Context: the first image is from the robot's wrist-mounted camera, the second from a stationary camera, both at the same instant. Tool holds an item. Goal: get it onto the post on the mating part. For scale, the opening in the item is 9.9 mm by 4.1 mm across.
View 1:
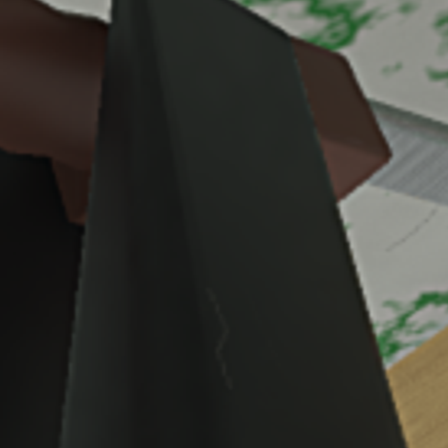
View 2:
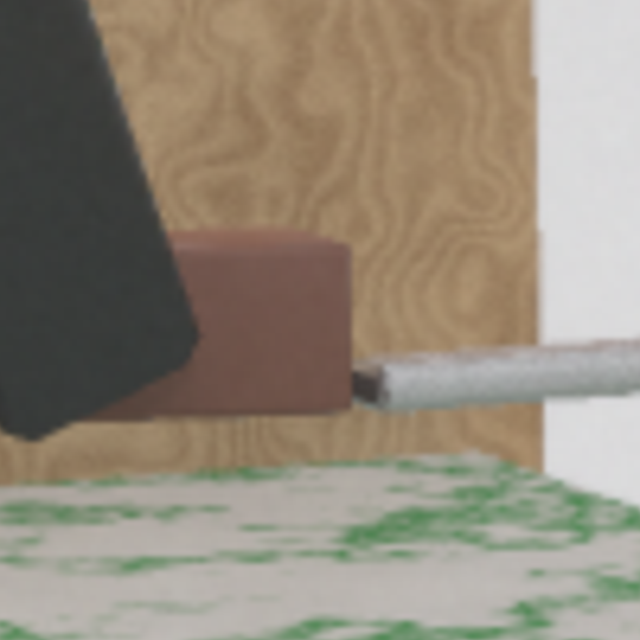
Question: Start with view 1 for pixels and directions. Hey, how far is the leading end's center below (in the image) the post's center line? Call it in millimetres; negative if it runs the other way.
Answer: +3.6

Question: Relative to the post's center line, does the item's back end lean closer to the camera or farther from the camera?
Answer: closer

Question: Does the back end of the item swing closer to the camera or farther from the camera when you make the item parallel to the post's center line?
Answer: farther

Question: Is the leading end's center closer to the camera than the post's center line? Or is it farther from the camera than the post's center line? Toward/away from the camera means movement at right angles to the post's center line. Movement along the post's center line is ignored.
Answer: closer

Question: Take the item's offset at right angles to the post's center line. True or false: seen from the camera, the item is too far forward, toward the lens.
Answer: True
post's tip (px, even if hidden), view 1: [306, 123]
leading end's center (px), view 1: [301, 161]
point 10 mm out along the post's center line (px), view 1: [231, 101]
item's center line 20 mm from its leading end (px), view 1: [149, 114]
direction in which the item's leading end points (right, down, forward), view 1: [0.76, 0.28, 0.59]
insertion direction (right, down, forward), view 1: [0.80, 0.27, 0.54]
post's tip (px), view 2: [359, 386]
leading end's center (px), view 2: [319, 318]
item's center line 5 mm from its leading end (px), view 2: [254, 320]
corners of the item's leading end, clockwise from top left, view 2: [286, 225], [353, 243], [352, 415], [286, 391]
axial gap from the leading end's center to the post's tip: 3.1 mm
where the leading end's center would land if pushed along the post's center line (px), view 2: [358, 316]
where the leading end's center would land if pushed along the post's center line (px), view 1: [323, 167]
